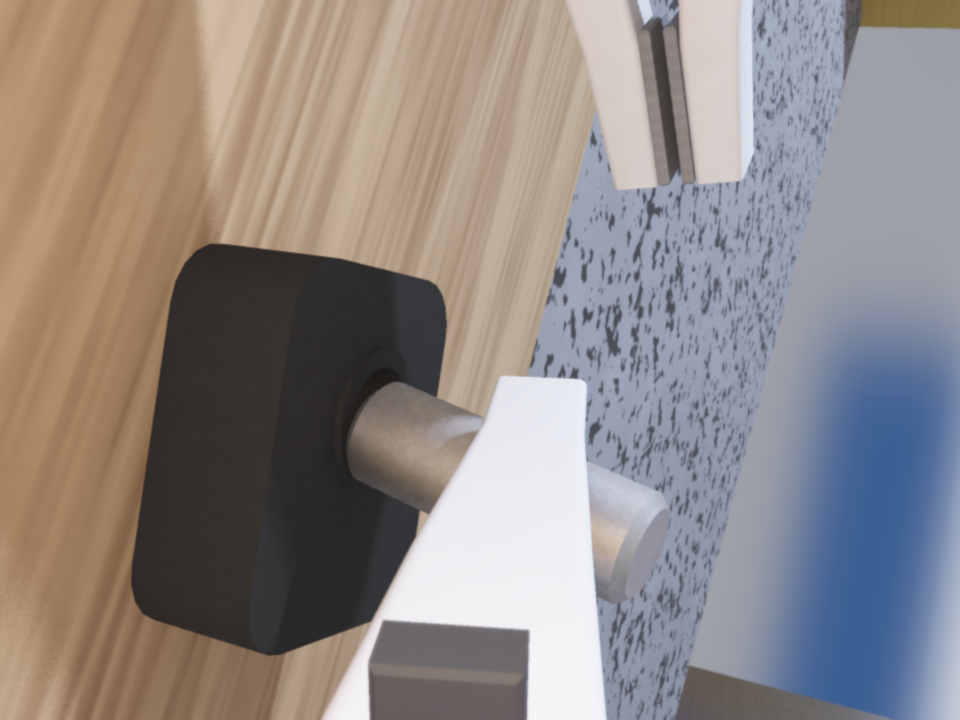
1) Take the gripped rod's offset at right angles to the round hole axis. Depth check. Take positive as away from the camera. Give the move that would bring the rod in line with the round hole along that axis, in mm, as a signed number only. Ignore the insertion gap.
+5

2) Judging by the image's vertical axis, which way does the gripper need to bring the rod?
Up

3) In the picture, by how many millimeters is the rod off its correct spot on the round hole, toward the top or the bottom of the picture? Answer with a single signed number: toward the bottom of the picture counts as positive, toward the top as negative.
+2 mm

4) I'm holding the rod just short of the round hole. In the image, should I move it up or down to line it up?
up

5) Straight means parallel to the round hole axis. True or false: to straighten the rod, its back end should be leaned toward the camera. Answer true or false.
false

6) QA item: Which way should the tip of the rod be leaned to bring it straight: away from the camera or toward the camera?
The tip should be leaned 2° toward the camera.

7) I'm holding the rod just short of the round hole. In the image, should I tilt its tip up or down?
Down

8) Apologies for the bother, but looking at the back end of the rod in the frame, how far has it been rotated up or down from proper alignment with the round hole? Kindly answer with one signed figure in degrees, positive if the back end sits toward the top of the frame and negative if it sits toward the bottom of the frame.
-12°

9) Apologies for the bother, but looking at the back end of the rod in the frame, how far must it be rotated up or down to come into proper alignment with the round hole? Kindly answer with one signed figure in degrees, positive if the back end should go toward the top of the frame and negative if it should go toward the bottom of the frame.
+12°
